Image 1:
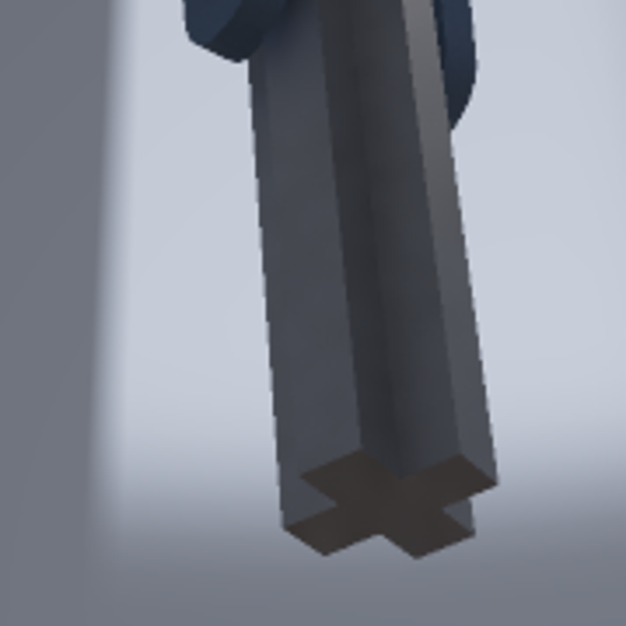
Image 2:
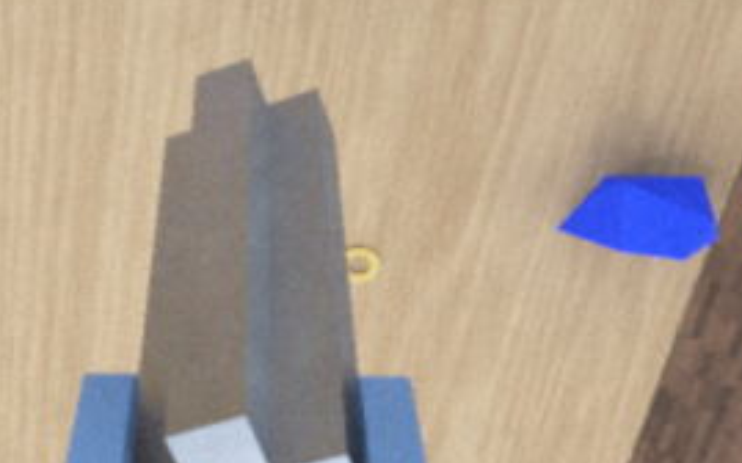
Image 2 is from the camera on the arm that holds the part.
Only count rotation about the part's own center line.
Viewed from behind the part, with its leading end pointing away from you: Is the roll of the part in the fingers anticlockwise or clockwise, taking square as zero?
Anticlockwise
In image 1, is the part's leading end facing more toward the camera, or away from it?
Toward
